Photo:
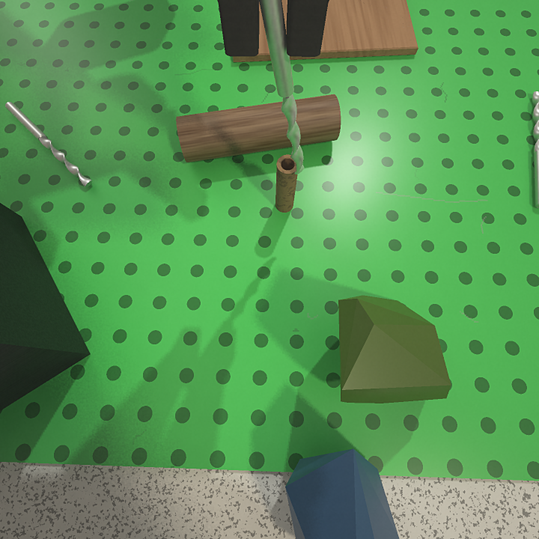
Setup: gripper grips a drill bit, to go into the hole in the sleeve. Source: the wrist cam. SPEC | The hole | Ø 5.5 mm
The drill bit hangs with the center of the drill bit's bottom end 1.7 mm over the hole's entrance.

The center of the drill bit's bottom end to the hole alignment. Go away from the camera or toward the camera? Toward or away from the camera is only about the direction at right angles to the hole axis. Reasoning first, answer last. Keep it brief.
Lower end at (299, 170), hole at (287, 164)
Gap along the axis ≈ 1.7 mm
Pushed straight in, it lands at (299, 173)
Its miss has a component of 7.8 px toward the camera
Scale that way ≈ 2.15 px/mm
Offset = 7.8 / 2.15 = 3.6 mm
=> away
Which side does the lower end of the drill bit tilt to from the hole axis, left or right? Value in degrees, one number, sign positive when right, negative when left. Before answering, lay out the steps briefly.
Lower end at (299, 170)
50 mm back along its center line: (280, 57)
If it were straight, that would be at (316, 50)
The difference has a component of 35.6 px left
At about 4.02 px/mm, that's 35.6 / 4.02 = 8.9 mm
Its upper end leans asin(8.9 / 50) = 10° that way, so its lower end points right
=> 10
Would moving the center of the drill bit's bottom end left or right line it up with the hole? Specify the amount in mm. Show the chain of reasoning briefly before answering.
Lower end at (299, 170), hole at (287, 164)
Gap along the axis ≈ 1.7 mm
Pushed straight in, it lands at (299, 173)
Its miss has a component of 12.1 px right
Scale that way ≈ 2.5 px/mm
Offset = 12.1 / 2.5 = 4.8 mm
=> 4.8 mm left
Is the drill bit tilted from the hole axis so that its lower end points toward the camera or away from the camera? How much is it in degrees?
3° away
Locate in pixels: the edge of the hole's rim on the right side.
(294, 164)
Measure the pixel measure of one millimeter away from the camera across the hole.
2.1
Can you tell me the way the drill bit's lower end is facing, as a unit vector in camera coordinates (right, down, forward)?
[0.19, 0.27, 0.95]
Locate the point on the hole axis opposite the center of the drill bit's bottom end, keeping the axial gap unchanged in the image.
(288, 161)
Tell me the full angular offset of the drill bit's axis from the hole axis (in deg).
11
